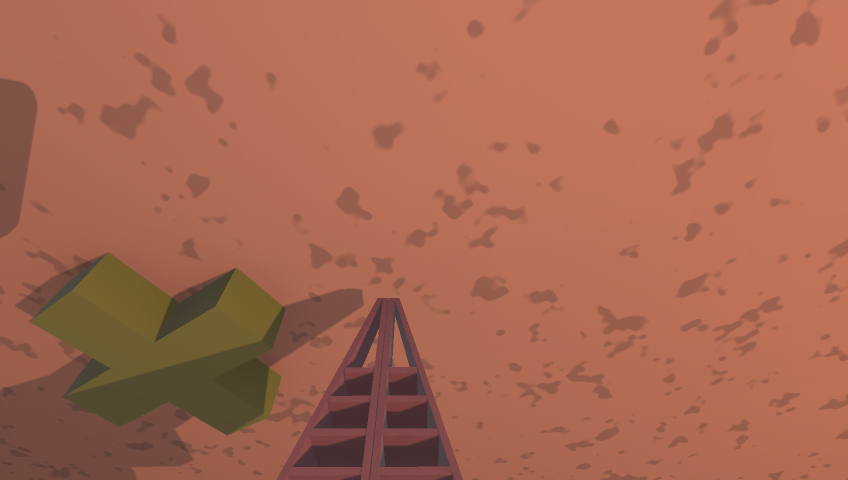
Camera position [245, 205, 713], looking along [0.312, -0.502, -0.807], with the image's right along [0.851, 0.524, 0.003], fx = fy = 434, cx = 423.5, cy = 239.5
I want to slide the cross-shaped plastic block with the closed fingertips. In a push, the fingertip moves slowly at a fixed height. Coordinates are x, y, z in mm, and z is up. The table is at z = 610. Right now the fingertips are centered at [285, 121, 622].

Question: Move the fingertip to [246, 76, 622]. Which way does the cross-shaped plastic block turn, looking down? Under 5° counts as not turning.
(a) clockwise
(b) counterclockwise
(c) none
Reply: c
